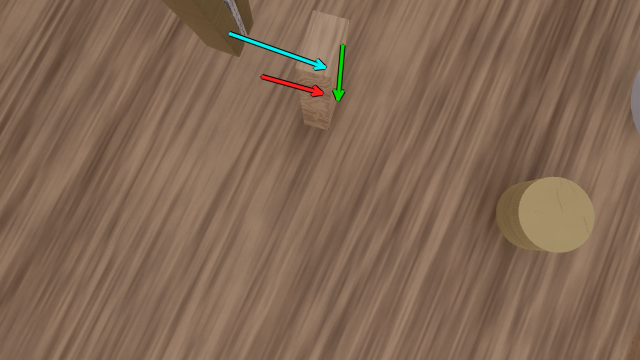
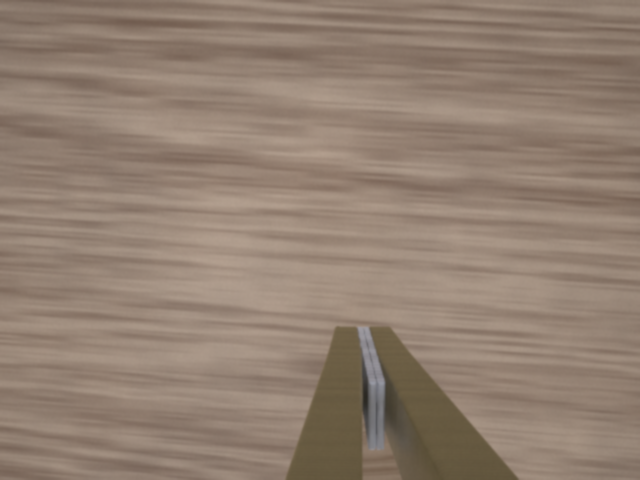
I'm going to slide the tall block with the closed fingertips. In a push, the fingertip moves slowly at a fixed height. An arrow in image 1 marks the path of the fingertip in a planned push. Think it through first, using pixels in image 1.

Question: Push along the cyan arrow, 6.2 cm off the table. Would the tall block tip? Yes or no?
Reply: Center of mass: (322, 82)
Path: (230, 33) to (324, 67)
The push is 6.2 cm up, and the edge of the base is 0.8 cm past the center of mass.
Tipping takes table friction over about 0.1, and most tables have more.
Answer: Yes
